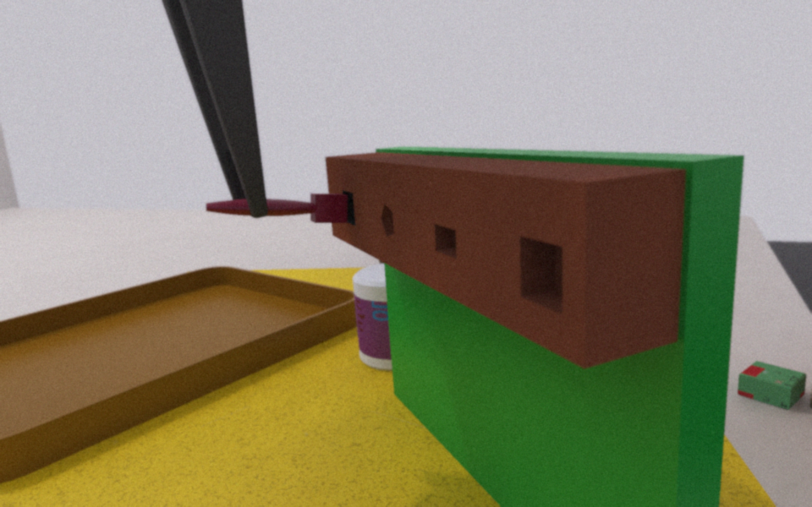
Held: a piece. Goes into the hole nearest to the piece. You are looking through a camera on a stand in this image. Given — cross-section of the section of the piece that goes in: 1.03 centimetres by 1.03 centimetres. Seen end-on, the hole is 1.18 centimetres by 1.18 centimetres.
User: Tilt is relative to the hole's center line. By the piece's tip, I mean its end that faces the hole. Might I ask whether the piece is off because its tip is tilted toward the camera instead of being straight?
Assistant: Yes
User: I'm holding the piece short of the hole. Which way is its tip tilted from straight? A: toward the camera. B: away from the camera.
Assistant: A
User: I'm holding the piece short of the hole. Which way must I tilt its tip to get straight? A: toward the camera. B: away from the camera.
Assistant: B
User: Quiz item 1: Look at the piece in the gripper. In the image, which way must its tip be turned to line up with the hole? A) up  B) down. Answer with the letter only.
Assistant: A
